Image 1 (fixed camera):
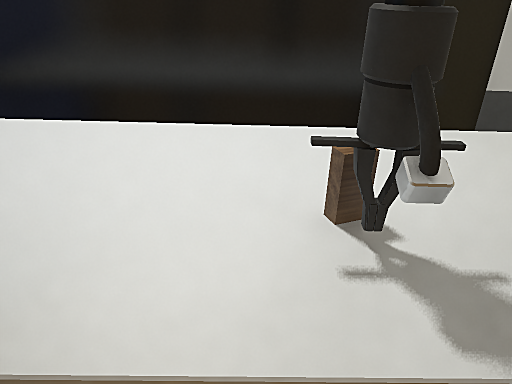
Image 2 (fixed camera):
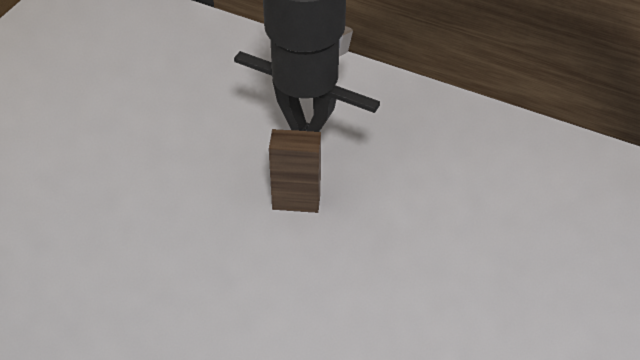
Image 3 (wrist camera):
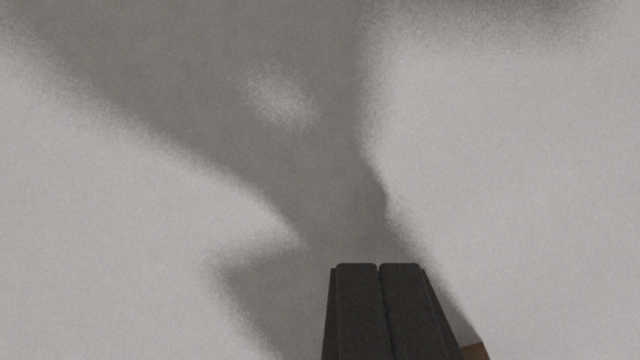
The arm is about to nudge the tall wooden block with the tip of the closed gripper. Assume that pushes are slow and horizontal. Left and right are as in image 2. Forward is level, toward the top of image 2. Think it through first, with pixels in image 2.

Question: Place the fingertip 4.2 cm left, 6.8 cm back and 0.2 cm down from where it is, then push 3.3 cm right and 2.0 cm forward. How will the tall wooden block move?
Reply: Center of mass: [295, 172]
Path: [257, 210] to [295, 192]
Looking along the push, its line passes 0.1 cm right of the center of mass.
The fingertip meets that side 51° from head-on, so it slides along it, and the force ends up left of the center of mass.
That turns it clockwise.
Answer: It slides, and turns clockwise by about 15° (seen from above).
